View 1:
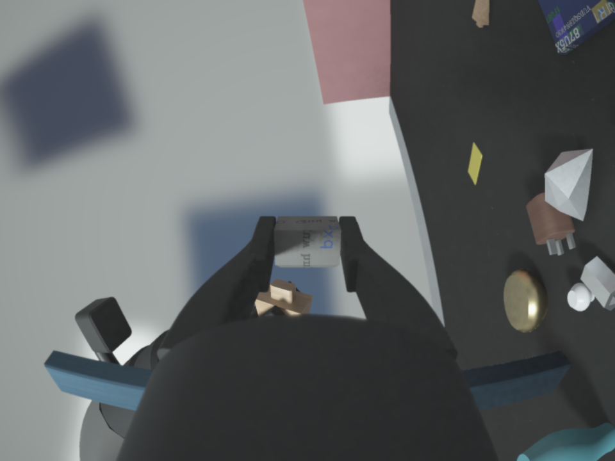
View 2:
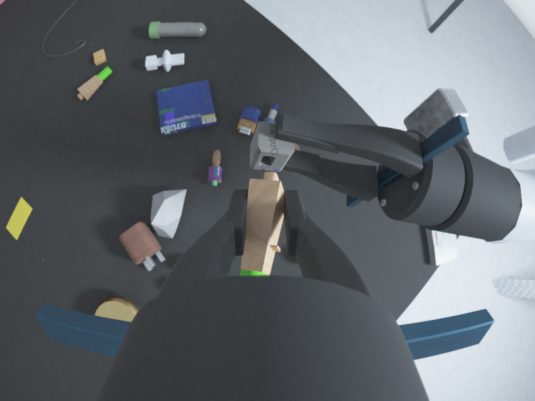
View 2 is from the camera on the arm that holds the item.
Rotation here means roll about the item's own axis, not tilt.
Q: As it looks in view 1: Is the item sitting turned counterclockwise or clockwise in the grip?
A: clockwise
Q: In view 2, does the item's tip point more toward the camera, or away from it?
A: away
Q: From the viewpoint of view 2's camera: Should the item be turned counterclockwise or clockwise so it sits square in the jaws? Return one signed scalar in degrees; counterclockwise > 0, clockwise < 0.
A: -10.9
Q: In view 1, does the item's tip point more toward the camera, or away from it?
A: toward
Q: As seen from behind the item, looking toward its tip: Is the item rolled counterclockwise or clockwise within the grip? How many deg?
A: counterclockwise, 10.9 degrees
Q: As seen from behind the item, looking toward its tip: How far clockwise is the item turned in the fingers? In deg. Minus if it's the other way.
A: -10.9
